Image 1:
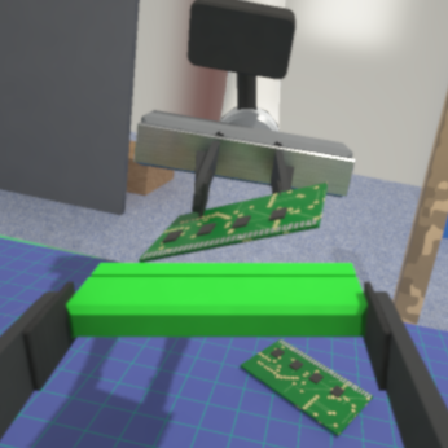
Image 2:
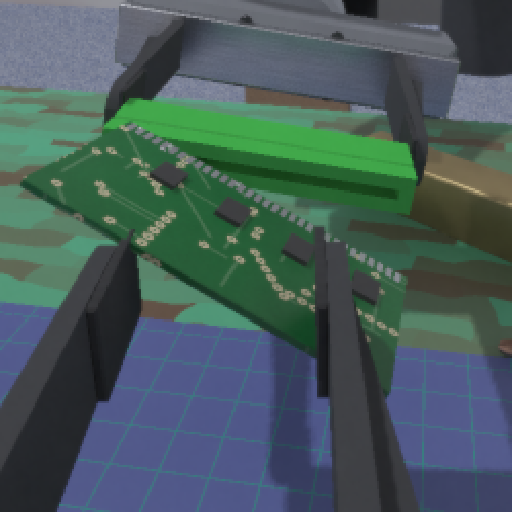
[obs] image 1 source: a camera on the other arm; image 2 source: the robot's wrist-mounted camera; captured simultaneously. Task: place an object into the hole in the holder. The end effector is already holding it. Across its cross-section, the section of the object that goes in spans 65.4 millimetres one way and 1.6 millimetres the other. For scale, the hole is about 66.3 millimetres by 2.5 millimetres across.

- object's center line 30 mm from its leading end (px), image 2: (217, 263)

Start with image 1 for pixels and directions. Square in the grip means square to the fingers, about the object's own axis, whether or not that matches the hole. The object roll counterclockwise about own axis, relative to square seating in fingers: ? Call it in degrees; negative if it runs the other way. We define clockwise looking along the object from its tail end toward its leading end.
-28
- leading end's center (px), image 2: (264, 200)
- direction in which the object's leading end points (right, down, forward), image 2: [0.19, -0.18, 0.96]
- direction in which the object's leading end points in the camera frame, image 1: [-0.18, 0.35, -0.92]
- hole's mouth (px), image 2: (258, 171)

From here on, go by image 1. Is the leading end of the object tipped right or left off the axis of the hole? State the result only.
left

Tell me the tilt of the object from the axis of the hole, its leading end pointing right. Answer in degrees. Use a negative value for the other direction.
-9
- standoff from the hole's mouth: 18.0 mm

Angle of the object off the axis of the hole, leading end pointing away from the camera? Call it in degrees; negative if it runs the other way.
6

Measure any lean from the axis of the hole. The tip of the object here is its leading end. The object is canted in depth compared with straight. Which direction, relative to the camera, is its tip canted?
Away from the camera
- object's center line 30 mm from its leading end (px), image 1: (245, 209)

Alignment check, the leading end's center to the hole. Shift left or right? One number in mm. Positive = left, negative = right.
-3.4

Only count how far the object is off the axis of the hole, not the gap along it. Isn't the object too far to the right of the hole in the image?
No

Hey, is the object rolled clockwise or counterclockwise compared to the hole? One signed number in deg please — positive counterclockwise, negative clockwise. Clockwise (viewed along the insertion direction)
-17

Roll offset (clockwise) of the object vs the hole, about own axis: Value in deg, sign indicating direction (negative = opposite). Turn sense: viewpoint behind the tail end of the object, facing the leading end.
17
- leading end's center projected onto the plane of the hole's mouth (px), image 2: (272, 166)
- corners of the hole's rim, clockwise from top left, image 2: (118, 143), (398, 189), (396, 199), (117, 153)

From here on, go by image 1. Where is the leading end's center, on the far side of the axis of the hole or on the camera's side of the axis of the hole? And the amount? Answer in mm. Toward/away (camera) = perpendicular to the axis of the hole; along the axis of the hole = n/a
camera's side, 1.2 mm

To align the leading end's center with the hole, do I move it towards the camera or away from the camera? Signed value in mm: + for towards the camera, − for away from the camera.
-1.2
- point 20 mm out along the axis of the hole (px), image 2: (248, 211)
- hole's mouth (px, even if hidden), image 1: (226, 276)
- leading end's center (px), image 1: (223, 245)
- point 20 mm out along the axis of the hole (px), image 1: (233, 247)
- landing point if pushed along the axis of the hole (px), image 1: (216, 270)

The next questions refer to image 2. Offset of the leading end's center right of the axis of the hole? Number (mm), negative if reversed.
2.8
